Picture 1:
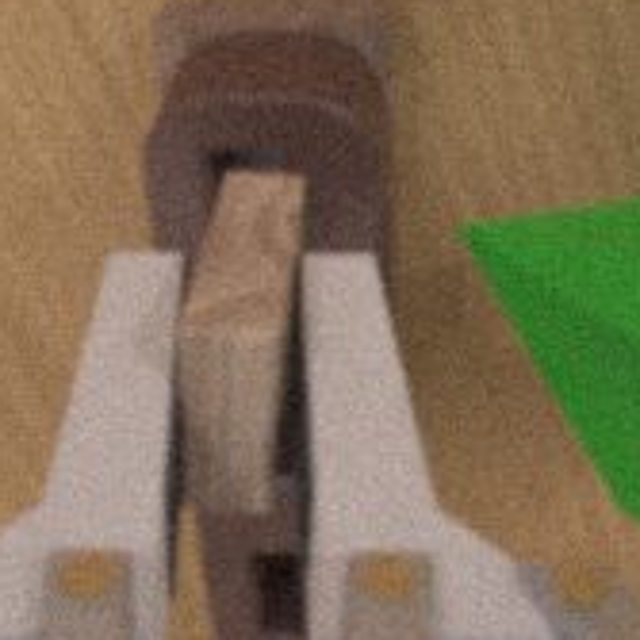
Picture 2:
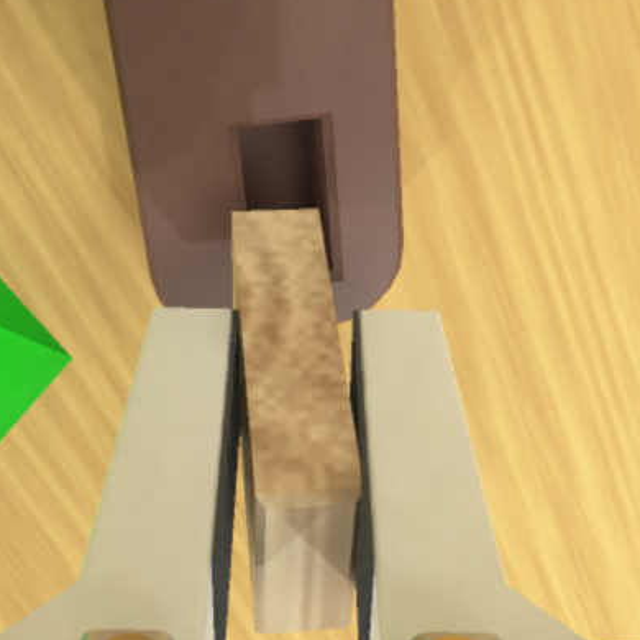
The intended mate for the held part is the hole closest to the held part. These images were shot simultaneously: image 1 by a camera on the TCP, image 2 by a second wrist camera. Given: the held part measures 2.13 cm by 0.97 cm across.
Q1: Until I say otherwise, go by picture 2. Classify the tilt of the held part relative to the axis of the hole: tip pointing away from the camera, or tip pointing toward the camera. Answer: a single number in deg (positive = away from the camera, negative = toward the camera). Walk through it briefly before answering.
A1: Tip at x=273, y=276
30 mm back along its center line: x=295, y=471
If it were straight, that would be at x=305, y=433
The difference has a component of 37.3 px away from the camera
At about 7.7 px/mm, that's 37.3 / 7.7 = 4.8 mm
Its rear end leans asin(4.8 / 30) = 9° that way, so its tip points toward the camera
Answer: -9

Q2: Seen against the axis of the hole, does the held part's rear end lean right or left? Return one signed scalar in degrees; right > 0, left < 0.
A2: -3

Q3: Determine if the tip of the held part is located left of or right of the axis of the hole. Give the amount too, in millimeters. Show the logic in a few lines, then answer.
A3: Tip at x=273, y=276, hole at x=288, y=206
Gap along the axis ≈ 10.9 mm
Pushed straight in, it lands at x=264, y=231
Its miss has a component of 28.7 px left
Scale that way ≈ 7.94 px/mm
Offset = 28.7 / 7.94 = 3.6 mm
Answer: Left, 3.6 mm

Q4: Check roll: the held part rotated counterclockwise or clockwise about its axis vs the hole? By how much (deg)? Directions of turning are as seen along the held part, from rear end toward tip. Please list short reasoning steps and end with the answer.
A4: Across its tip, its midline runs from x=239, y=277 to x=306, y=275
Matched to the hole, that would run from x=239, y=279 to x=306, y=272
So it's rolled about 5° clockwise
Answer: Clockwise, 5°

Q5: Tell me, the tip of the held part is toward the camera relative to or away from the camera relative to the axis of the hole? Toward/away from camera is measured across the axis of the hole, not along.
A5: Away

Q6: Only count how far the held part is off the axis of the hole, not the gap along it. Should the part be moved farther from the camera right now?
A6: No
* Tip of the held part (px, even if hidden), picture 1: x=262, y=247
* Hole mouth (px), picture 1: x=250, y=222
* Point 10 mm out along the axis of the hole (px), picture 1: x=240, y=262
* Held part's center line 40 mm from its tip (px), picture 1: x=228, y=414
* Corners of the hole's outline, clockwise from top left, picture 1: x=206, y=154, x=281, y=154, x=291, y=285, x=221, y=284
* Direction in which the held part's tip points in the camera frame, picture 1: [0.09, -0.40, 0.91]
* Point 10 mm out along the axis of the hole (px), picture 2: x=297, y=246
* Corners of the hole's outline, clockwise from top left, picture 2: x=237, y=132, x=323, y=121, x=334, y=274, x=255, y=285
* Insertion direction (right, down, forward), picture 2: [-0.13, -0.52, 0.84]
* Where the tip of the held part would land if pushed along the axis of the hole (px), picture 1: x=272, y=203

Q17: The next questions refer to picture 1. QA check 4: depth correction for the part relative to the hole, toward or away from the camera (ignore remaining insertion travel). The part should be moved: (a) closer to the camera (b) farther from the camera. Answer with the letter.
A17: b

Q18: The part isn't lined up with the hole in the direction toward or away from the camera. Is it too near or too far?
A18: Too near
